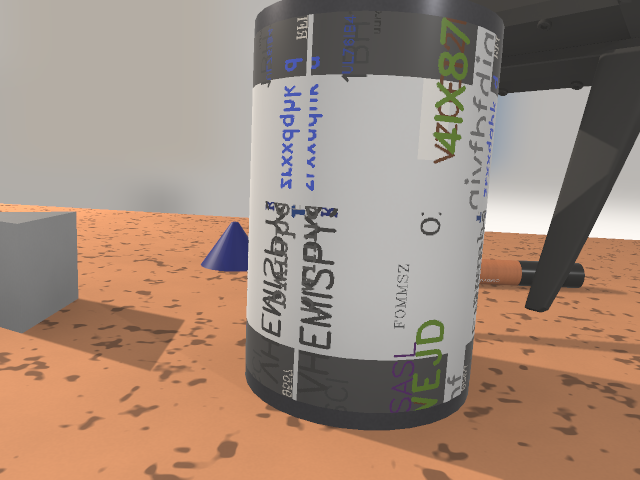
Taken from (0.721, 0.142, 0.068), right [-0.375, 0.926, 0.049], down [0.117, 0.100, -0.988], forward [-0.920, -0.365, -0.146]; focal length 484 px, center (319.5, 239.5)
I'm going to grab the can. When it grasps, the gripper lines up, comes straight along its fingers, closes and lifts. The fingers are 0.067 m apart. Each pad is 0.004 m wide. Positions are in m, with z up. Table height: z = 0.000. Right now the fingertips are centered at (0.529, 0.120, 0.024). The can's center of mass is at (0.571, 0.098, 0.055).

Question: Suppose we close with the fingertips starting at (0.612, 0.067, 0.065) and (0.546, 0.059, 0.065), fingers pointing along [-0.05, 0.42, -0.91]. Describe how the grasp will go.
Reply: A finger catches its edge, and pushes it aside.
